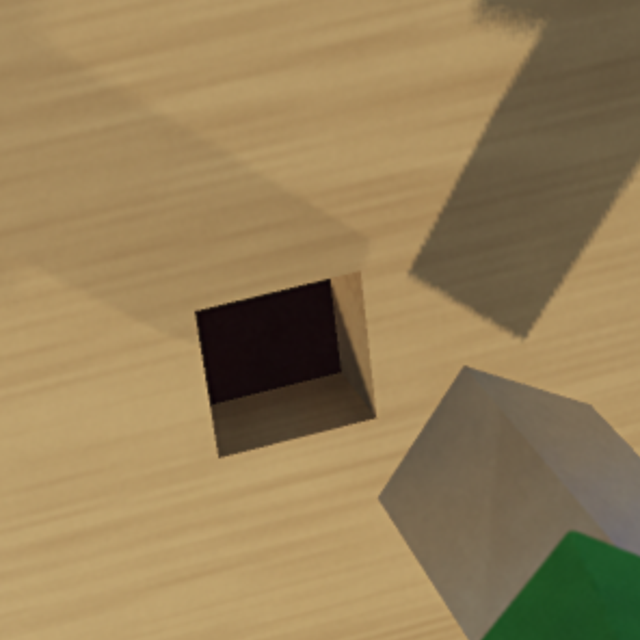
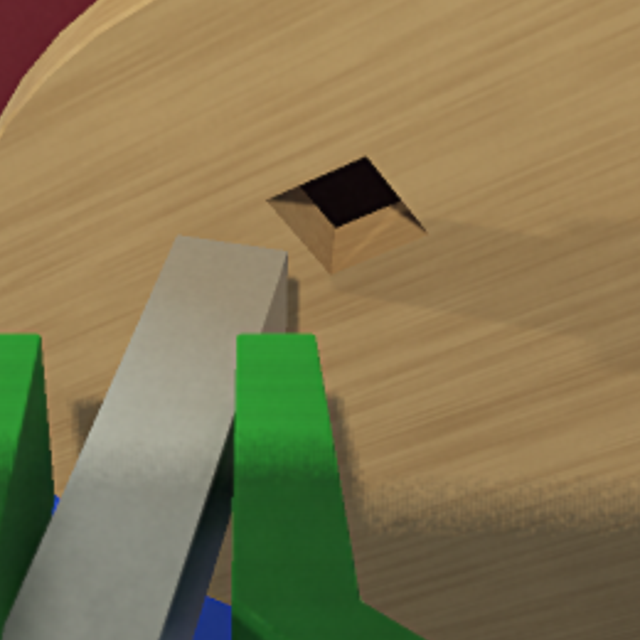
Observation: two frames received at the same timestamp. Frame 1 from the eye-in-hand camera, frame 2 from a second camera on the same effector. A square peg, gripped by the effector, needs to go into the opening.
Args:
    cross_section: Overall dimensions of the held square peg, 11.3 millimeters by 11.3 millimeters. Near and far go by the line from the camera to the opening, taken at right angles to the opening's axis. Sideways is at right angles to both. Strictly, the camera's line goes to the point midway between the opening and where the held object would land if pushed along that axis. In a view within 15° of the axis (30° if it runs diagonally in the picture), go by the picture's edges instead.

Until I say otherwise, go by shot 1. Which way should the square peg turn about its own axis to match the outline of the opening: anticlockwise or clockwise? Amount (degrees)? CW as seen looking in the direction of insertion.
Anticlockwise, 34 deg

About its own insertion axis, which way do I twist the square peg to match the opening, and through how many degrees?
Counterclockwise, through 34 degrees.

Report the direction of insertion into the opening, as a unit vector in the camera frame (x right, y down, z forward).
[-0.16, -0.32, 0.93]

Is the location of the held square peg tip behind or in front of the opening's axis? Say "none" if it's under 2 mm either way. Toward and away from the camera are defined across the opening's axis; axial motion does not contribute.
Behind

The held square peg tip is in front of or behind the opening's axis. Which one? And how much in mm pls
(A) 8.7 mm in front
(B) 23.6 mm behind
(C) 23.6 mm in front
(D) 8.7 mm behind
D

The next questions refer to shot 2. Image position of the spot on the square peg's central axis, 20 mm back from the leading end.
[180, 427]

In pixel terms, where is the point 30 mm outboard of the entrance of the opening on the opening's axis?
[325, 448]

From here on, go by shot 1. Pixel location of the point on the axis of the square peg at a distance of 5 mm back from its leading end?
[523, 500]

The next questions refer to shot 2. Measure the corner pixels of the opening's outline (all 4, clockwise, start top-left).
[265, 200], [366, 155], [429, 234], [330, 274]

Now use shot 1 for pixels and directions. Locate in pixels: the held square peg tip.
[484, 451]

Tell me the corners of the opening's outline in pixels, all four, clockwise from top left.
[194, 311], [360, 270], [376, 418], [218, 458]

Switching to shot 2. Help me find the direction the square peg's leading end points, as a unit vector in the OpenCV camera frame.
[0.22, -0.52, 0.82]

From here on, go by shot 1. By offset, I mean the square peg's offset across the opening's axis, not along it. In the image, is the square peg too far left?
No

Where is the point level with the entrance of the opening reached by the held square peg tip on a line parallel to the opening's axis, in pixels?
[426, 385]

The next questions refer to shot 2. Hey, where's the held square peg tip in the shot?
[232, 287]

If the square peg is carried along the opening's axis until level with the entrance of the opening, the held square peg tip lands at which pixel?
[243, 224]

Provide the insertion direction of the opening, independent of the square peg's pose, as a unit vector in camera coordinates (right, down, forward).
[0.11, -0.61, 0.78]

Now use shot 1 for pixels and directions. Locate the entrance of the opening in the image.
[288, 366]

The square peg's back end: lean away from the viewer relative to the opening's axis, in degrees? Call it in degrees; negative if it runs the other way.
8

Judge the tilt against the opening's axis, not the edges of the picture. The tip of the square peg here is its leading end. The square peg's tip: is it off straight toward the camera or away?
Toward, by 8°.

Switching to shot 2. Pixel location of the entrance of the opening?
[347, 217]

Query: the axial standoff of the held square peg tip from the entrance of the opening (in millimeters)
9.3 mm

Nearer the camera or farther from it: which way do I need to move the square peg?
Nearer the camera.

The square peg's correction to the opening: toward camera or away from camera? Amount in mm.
Toward camera, 3.1 mm.
